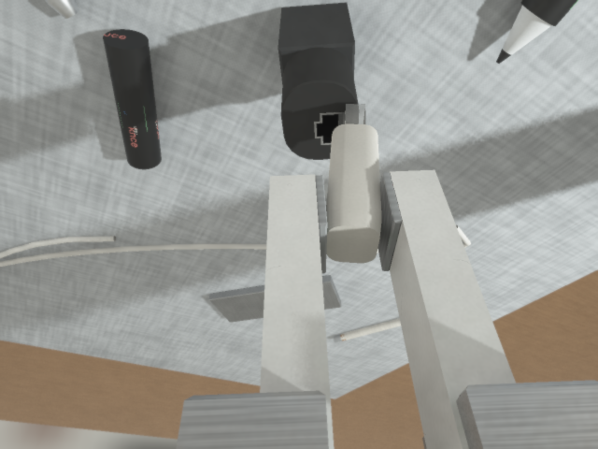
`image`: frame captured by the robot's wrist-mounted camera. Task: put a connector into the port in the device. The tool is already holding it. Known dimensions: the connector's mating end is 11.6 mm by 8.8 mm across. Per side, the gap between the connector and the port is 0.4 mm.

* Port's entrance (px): (332, 129)
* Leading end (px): (354, 118)
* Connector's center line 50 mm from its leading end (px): (352, 225)
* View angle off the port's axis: 35°
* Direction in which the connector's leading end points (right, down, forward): [0.09, -0.75, 0.65]
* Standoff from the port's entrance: 2.1 mm
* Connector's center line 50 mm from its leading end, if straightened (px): (371, 226)
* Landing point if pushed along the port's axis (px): (353, 115)
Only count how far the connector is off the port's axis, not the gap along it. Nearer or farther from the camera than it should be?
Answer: nearer
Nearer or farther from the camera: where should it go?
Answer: farther
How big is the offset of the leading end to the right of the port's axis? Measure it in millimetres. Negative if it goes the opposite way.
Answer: 8.2
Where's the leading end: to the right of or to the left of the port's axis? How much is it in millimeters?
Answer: Right, 8.2 mm
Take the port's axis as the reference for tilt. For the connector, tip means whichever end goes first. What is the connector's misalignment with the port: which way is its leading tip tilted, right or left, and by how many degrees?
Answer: Right, 6 degrees
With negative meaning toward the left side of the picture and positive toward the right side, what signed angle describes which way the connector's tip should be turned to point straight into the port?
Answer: -6°
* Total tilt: 6°
